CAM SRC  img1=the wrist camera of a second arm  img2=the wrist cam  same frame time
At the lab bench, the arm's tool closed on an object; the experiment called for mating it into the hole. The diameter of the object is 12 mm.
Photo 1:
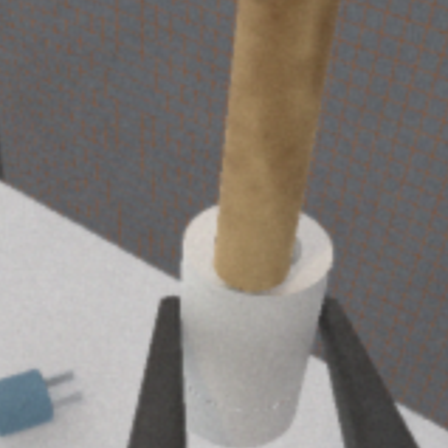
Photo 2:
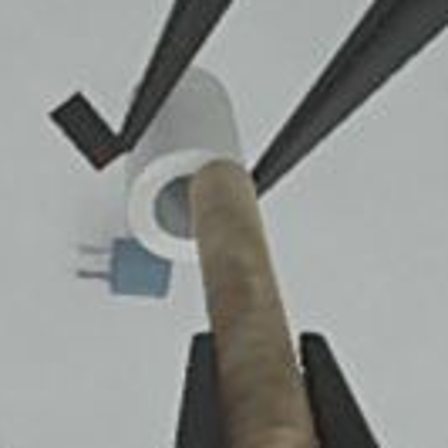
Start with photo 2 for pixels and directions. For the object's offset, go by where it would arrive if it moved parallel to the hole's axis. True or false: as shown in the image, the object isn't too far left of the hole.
True
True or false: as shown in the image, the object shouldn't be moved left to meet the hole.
False
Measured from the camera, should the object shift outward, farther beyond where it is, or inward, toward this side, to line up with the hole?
Outward
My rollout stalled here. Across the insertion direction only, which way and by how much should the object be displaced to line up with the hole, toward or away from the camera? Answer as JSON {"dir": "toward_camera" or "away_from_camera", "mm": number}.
{"dir": "away_from_camera", "mm": 4}
